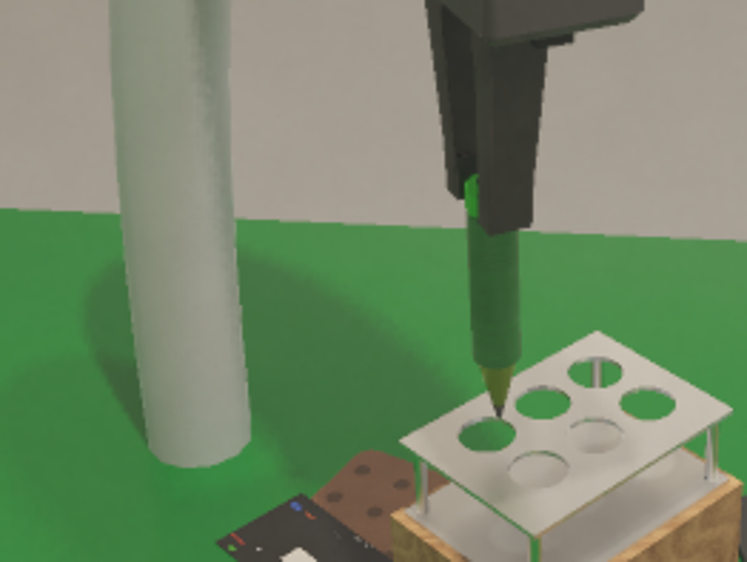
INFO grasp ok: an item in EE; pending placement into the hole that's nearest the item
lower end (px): (499, 416)
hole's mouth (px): (486, 434)
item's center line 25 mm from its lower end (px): (497, 365)
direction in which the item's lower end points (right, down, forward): [0.00, 0.85, 0.53]
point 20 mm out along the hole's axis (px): (485, 393)
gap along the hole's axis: 10.9 mm
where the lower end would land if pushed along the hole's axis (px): (500, 439)
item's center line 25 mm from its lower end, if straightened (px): (497, 364)
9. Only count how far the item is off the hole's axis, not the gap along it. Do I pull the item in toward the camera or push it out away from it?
Push it out away from the camera, 3.4 mm.
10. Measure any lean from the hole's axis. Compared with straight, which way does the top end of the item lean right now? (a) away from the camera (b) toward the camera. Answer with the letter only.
b
